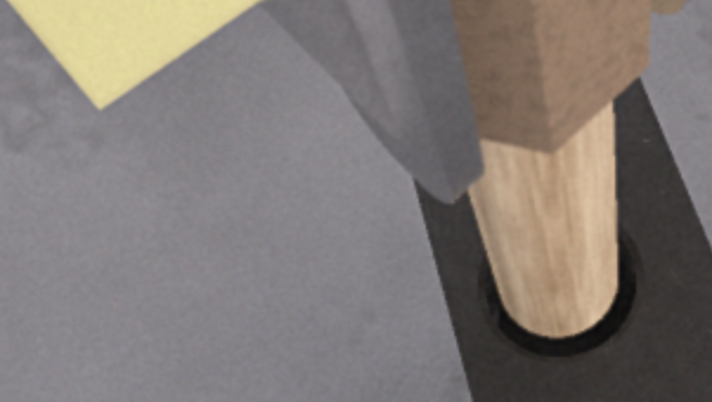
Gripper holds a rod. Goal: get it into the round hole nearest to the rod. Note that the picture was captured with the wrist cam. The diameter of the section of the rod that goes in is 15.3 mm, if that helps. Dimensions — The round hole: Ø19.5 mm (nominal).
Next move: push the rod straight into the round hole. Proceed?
Yes. It's lined up and straight, so slide it straight in.
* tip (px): [558, 277]
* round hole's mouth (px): [560, 279]
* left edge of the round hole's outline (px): [485, 292]
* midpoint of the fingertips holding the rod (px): [536, 66]
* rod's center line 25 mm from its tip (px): [545, 198]
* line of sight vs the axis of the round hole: 21°
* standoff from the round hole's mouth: 0.0003 m
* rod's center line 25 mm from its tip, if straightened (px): [545, 194]
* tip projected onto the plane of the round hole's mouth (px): [558, 278]
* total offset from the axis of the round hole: 0.0004 m
